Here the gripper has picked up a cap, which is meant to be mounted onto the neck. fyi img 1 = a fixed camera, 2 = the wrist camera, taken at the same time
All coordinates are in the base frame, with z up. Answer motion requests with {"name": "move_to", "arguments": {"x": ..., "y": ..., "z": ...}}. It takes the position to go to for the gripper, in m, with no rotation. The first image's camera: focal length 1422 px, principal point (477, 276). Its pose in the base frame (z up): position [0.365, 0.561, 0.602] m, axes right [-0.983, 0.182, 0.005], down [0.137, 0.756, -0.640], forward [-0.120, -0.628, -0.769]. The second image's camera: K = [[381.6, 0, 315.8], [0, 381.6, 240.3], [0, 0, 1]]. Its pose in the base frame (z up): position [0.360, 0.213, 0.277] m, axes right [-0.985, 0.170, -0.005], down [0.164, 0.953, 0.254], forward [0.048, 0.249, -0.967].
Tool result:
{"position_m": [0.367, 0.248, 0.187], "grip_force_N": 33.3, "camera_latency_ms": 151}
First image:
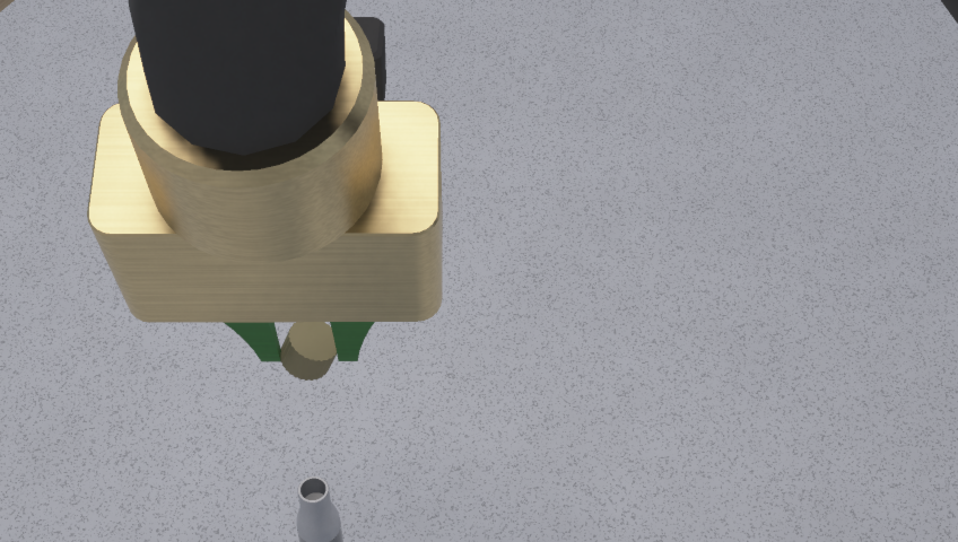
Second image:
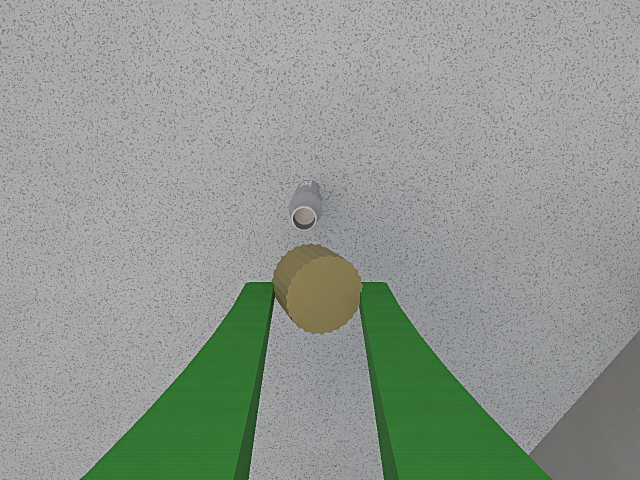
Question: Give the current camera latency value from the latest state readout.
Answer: 151 ms
